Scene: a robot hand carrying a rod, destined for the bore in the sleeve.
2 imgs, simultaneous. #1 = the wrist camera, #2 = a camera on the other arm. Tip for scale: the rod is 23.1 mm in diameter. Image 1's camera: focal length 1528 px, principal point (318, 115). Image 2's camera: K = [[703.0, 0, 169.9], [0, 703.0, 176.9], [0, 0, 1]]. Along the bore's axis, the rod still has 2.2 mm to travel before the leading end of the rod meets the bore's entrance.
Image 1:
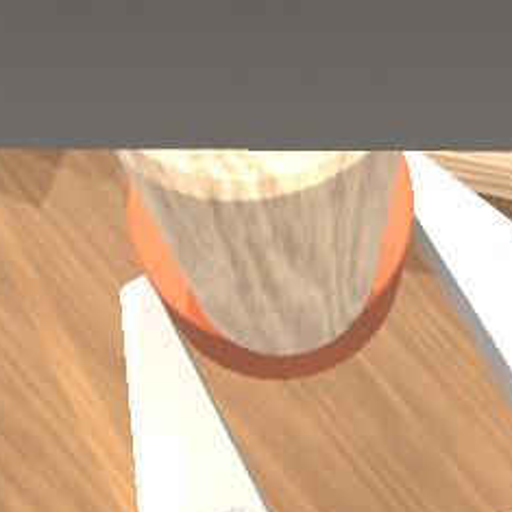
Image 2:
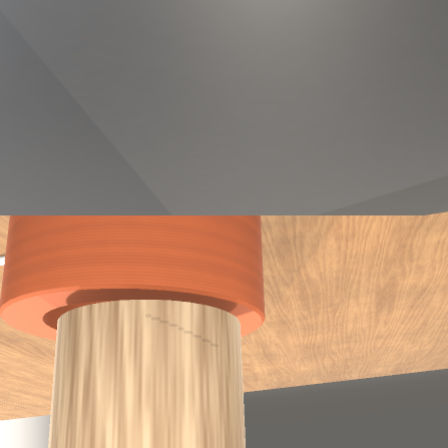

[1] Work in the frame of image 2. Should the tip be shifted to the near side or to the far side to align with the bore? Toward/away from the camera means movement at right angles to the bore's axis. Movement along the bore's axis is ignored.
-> Far side
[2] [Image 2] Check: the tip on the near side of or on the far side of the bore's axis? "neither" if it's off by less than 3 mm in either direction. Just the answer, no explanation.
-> Near side
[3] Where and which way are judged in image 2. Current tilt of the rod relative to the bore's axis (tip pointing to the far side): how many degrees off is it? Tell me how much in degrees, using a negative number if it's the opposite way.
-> 2
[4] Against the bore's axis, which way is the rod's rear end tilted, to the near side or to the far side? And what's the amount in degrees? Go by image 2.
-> 2 deg to the near side
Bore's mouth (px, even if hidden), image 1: (270, 200)
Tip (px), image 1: (282, 261)
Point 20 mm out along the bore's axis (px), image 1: (263, 157)
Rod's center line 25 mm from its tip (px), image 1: (276, 222)
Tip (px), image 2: (149, 325)
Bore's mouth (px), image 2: (132, 323)
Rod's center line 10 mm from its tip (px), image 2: (147, 408)
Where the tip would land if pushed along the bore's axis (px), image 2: (149, 309)
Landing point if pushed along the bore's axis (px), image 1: (282, 265)
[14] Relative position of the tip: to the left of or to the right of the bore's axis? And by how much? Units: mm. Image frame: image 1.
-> 1.6 mm right
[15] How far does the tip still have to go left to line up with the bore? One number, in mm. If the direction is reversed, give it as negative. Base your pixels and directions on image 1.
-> 1.6
